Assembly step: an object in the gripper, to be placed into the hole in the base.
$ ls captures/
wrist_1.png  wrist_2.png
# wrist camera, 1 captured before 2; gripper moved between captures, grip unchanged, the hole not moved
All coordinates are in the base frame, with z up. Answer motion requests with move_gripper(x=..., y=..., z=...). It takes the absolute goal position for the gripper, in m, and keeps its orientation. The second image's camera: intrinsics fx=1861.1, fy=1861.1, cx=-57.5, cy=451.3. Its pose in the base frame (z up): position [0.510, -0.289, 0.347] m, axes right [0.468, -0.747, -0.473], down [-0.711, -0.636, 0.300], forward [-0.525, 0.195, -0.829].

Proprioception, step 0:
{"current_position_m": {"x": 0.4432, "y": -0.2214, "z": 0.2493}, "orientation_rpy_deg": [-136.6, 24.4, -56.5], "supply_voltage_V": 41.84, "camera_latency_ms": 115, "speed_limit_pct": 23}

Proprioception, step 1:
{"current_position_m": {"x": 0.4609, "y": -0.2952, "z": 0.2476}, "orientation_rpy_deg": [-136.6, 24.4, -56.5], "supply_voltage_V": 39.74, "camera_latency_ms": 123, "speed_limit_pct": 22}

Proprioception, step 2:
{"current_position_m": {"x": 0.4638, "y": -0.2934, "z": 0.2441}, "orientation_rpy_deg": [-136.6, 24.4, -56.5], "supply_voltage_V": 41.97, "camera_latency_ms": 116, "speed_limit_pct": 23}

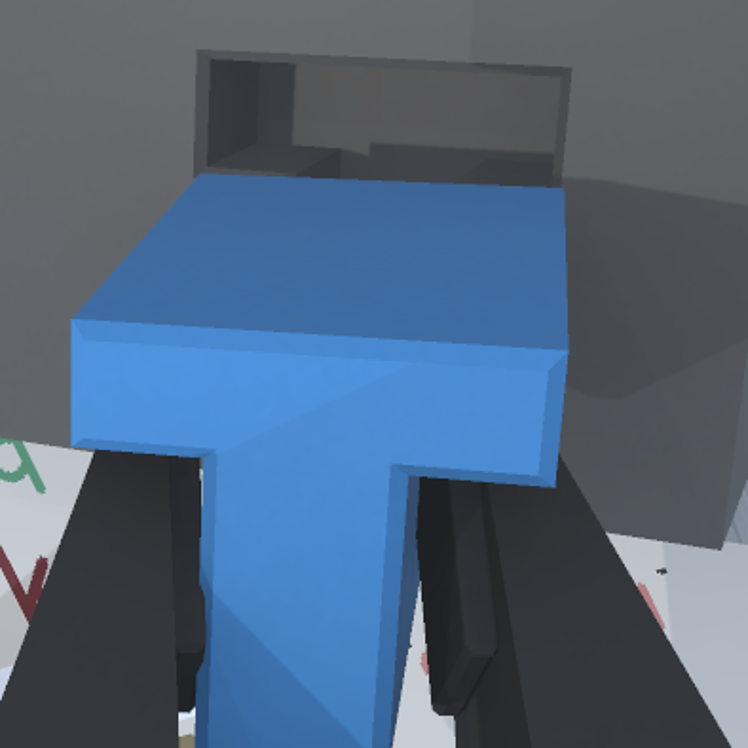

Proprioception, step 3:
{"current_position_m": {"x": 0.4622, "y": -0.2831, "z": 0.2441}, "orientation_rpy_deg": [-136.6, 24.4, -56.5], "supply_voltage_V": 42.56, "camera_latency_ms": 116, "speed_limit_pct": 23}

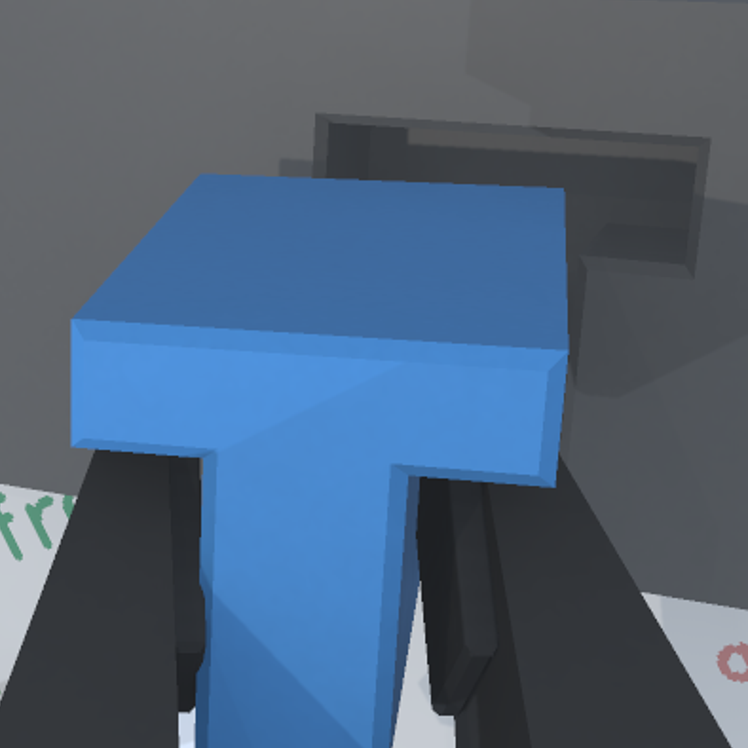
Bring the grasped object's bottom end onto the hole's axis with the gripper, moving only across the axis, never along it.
move_gripper(x=0.4676, y=-0.2880, z=0.2441)
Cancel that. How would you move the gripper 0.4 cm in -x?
move_gripper(x=0.4582, y=-0.2831, z=0.2441)
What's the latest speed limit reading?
23%
